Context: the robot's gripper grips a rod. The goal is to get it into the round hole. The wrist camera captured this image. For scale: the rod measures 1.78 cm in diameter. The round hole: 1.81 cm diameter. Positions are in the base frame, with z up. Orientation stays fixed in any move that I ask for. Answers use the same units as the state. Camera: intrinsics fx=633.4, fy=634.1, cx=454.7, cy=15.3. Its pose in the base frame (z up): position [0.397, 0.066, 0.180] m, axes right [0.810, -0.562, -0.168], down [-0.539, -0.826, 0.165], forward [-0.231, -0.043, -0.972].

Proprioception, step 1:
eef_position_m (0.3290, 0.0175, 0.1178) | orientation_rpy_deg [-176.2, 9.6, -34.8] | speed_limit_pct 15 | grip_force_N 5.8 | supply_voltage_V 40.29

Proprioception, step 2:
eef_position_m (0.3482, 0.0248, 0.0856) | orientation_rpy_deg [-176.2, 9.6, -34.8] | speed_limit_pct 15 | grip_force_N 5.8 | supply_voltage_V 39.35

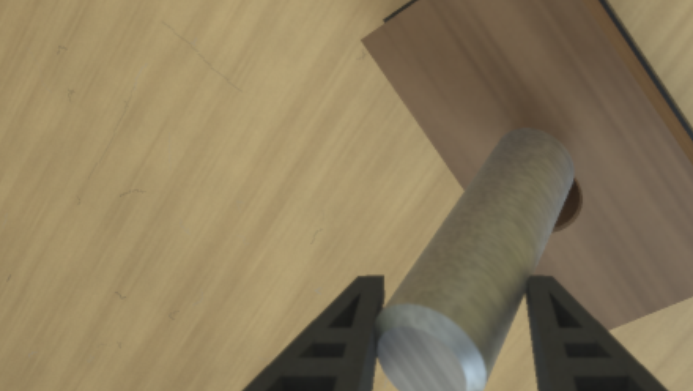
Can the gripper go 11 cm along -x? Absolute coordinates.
(0.2382, 0.0248, 0.0856)

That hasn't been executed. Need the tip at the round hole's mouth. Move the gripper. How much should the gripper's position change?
(-0.0064, -0.0108, -0.0096)

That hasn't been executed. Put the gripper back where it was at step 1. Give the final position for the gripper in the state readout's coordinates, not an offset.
(0.3290, 0.0175, 0.1178)
